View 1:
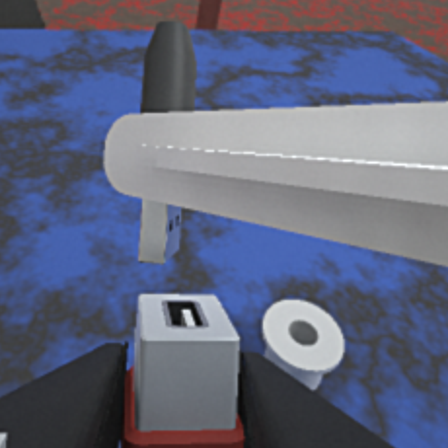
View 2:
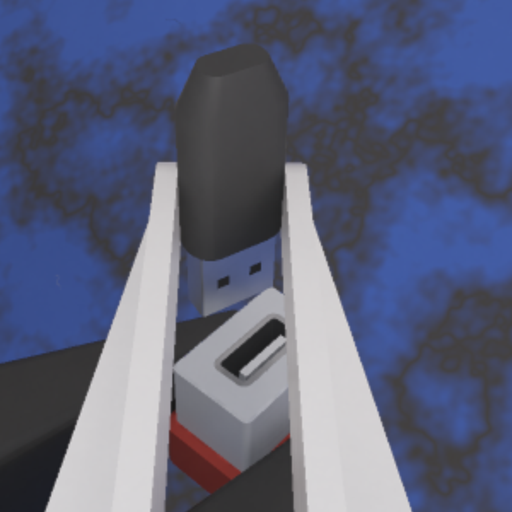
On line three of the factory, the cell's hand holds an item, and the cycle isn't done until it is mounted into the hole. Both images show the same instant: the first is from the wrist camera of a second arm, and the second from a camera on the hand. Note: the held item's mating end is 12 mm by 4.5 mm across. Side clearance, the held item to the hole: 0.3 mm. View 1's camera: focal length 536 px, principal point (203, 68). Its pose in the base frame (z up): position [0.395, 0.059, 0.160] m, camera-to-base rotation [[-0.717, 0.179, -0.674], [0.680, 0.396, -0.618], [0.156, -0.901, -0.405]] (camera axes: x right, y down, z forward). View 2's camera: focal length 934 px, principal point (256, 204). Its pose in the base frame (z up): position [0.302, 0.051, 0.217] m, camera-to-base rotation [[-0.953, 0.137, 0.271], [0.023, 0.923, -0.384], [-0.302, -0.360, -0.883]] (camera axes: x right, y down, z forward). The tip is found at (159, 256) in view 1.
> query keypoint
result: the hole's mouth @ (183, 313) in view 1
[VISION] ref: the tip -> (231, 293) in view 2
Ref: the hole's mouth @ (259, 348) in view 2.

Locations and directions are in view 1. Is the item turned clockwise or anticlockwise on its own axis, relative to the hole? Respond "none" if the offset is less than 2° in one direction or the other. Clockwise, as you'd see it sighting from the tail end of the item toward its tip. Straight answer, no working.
Clockwise
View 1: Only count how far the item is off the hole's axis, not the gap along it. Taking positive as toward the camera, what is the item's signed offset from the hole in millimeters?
+1.6 mm
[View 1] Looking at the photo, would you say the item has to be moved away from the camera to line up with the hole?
Yes
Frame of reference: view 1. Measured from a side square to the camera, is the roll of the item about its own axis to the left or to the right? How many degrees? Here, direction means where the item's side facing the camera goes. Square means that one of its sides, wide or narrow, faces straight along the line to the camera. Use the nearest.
13° left
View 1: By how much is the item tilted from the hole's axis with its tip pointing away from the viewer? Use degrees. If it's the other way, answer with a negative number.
0
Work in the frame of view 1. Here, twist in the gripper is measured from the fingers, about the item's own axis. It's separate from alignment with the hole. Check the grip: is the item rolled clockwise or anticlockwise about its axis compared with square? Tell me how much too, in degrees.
31° anticlockwise
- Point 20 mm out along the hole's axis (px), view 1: (190, 195)
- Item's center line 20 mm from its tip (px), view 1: (166, 138)
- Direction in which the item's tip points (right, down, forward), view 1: [-0.05, 0.99, -0.13]
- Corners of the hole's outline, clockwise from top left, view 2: (218, 364), (273, 317), (299, 333), (244, 382)
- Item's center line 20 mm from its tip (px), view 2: (231, 189)
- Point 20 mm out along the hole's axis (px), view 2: (263, 254)
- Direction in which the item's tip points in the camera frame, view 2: [-0.02, 0.75, 0.66]
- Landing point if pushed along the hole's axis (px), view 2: (230, 336)
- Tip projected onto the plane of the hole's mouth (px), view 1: (155, 315)
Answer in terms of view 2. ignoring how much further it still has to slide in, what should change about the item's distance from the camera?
make it closer
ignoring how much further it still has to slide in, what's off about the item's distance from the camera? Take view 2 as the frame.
it's too far
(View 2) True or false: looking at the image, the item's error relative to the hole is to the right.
False
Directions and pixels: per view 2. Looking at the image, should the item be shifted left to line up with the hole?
No
